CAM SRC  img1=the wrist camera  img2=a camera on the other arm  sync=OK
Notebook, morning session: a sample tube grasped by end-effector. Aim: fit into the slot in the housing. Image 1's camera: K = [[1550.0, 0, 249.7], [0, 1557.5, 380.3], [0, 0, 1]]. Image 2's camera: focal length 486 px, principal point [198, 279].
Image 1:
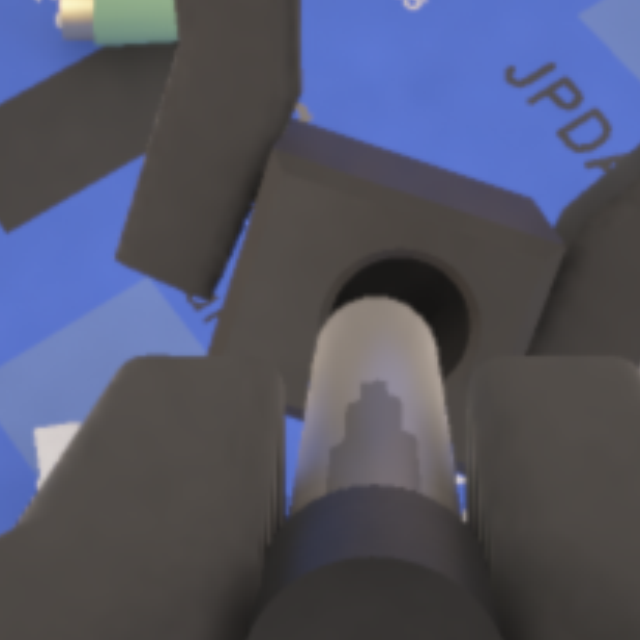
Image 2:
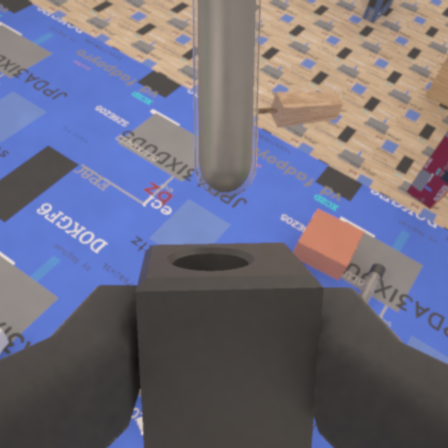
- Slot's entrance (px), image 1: [399, 329]
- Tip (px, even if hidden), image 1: [375, 344]
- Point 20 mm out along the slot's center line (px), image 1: [403, 387]
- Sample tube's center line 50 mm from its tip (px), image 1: [374, 572]
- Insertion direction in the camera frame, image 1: [0.08, -0.25, 0.96]
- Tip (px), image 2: [225, 196]
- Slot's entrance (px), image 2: [210, 258]
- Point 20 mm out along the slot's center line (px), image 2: [210, 130]
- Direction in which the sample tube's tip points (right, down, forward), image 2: [0.01, 0.95, 0.31]
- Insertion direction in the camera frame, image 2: [0.01, 0.95, 0.31]
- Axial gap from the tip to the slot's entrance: 10.0 mm
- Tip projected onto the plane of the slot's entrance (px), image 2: [224, 258]
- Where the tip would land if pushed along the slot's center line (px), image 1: [375, 318]
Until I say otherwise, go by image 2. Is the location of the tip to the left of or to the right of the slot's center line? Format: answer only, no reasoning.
Right
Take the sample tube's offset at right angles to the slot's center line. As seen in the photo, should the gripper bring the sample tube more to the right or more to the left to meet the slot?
It should bring it more to the left.
